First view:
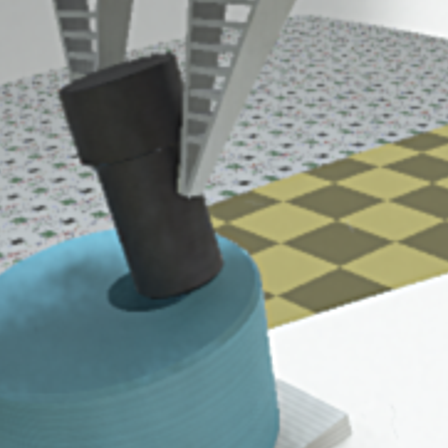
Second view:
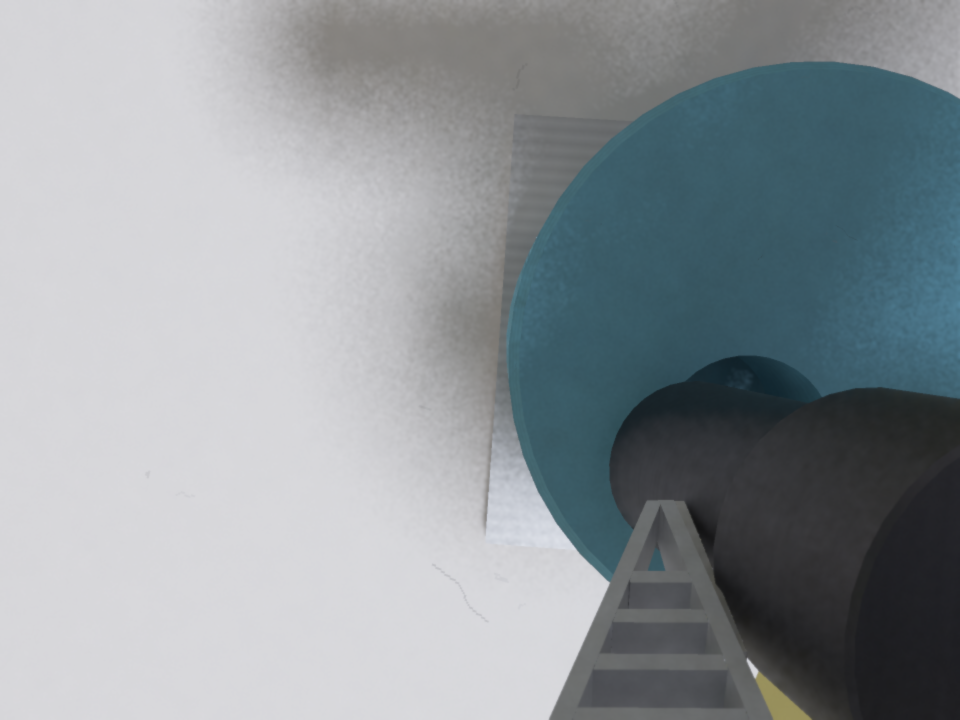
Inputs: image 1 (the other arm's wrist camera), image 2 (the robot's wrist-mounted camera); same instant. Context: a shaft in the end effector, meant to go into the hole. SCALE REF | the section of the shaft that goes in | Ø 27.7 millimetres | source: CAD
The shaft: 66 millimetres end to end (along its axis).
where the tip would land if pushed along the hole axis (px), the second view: (681, 459)

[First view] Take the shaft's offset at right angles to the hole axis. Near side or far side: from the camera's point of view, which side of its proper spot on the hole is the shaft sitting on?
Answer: Near side

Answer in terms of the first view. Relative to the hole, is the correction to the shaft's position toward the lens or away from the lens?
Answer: Away from the lens
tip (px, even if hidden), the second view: (686, 464)
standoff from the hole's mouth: 3.5 mm
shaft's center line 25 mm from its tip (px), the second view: (767, 502)
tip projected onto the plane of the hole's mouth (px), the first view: (183, 290)

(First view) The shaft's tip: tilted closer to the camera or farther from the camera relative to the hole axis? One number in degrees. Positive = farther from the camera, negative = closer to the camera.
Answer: -8.3

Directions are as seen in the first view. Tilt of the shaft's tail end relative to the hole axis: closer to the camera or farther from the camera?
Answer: farther
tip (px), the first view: (181, 280)
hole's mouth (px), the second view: (746, 440)

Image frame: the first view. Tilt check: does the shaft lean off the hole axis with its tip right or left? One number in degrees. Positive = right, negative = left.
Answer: 6.6

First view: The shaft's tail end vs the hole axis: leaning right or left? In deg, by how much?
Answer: 6.6 degrees left
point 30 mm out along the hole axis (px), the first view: (134, 199)
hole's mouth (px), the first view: (152, 286)
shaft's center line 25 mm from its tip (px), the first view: (157, 205)
